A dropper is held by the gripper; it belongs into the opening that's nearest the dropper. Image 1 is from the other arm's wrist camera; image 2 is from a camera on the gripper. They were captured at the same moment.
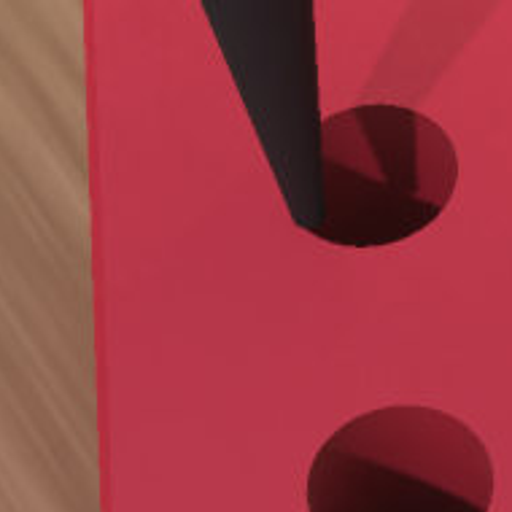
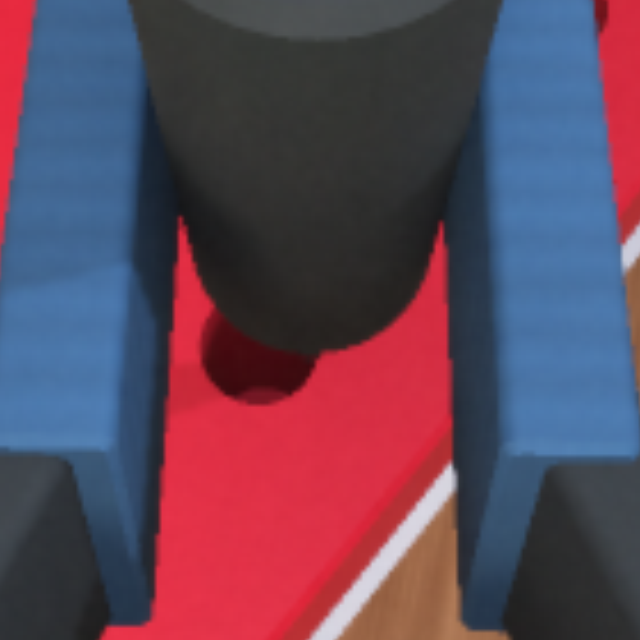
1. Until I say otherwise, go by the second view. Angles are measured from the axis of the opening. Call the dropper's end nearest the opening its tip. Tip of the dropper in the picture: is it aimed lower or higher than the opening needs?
higher

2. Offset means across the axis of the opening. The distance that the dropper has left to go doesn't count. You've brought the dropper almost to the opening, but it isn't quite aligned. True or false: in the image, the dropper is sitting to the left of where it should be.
False

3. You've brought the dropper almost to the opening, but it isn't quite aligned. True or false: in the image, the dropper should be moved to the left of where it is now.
True

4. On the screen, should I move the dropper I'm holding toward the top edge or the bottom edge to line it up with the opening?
top

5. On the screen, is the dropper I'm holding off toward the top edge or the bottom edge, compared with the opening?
bottom
